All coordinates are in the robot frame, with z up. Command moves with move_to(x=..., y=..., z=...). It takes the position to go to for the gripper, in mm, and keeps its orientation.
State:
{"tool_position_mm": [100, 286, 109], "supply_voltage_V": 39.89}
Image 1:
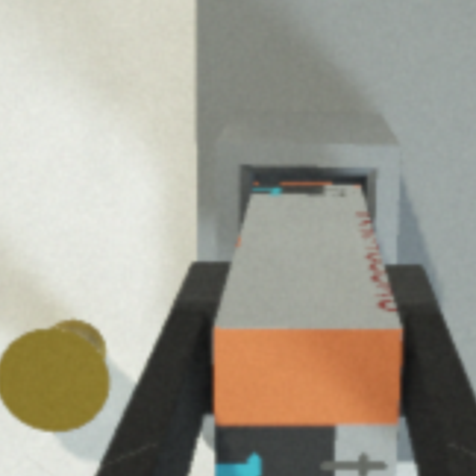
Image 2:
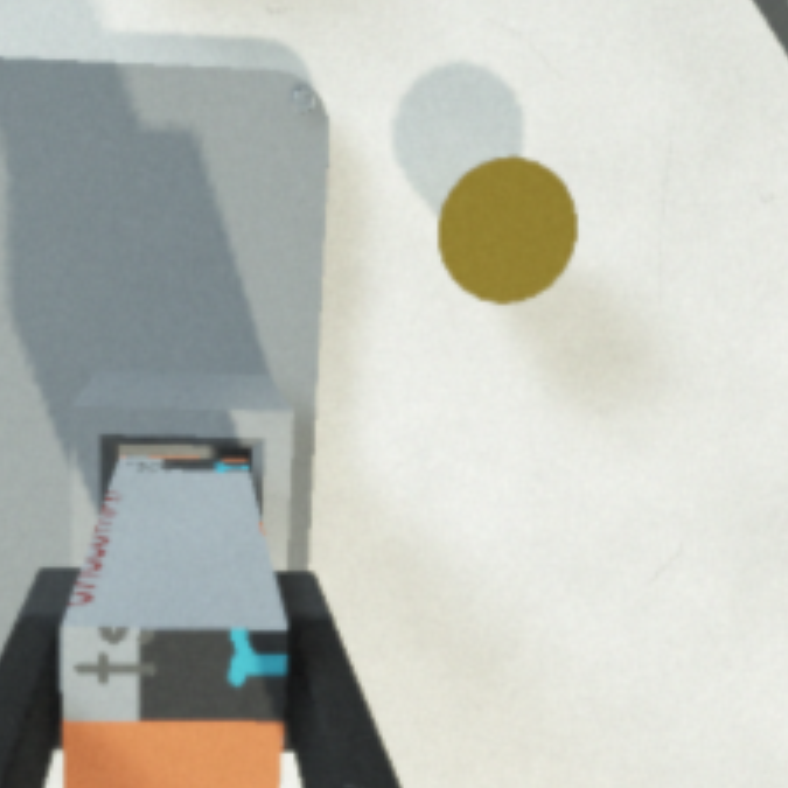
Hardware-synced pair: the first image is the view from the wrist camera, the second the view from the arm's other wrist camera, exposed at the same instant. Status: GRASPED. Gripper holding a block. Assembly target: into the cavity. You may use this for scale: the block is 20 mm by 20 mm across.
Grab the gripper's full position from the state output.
[100, 286, 109]
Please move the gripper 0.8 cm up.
move_to(x=100, y=286, z=117)
